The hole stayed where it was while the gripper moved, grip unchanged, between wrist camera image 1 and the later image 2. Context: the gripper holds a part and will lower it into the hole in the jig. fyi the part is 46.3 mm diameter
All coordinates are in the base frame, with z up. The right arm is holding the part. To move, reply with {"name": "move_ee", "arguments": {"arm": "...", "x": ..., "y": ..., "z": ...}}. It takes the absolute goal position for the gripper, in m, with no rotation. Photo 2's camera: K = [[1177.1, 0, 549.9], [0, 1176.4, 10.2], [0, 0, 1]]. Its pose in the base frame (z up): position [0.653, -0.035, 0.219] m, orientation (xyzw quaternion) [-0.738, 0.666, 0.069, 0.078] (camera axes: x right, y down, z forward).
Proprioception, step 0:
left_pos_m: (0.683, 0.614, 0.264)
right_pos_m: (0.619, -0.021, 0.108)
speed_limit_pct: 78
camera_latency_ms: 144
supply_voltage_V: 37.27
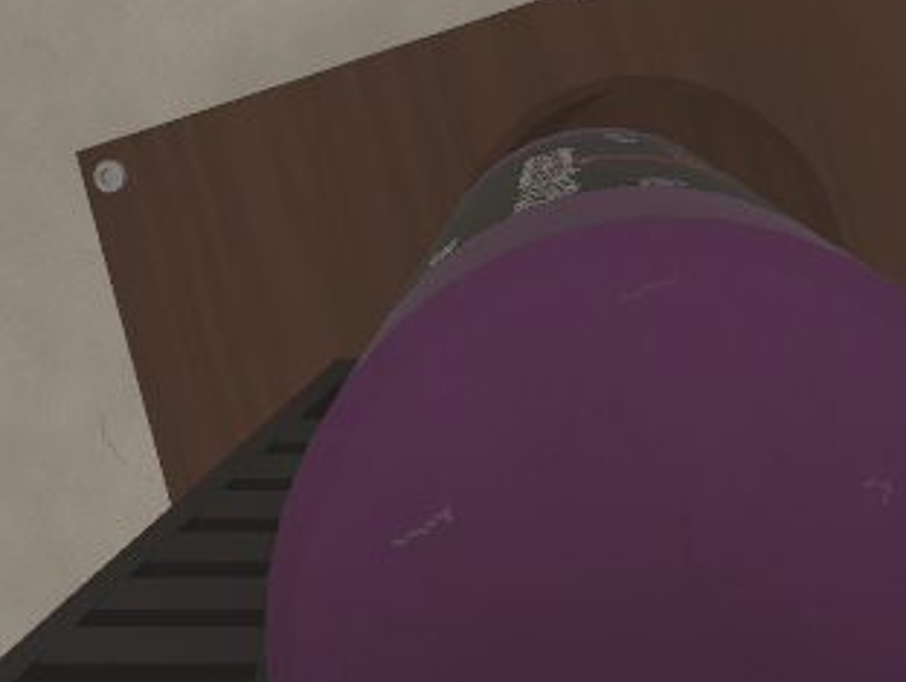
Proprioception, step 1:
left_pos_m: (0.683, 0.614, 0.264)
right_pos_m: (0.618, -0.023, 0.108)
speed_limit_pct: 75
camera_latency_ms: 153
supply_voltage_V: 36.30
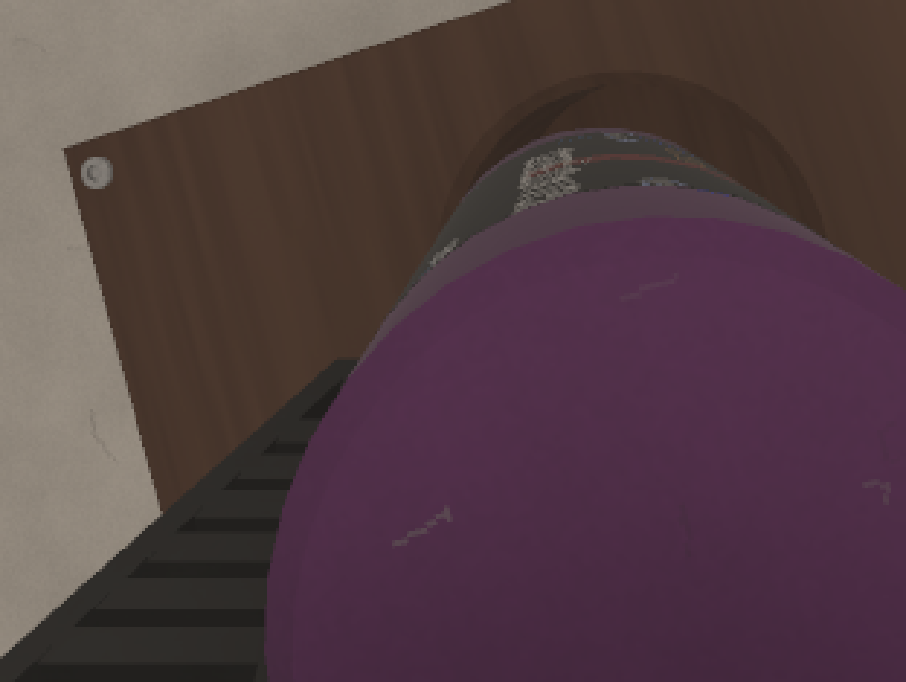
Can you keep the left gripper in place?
{"name": "move_ee", "arguments": {"arm": "left", "x": 0.683, "y": 0.614, "z": 0.264}}
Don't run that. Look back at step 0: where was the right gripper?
(0.619, -0.021, 0.108)
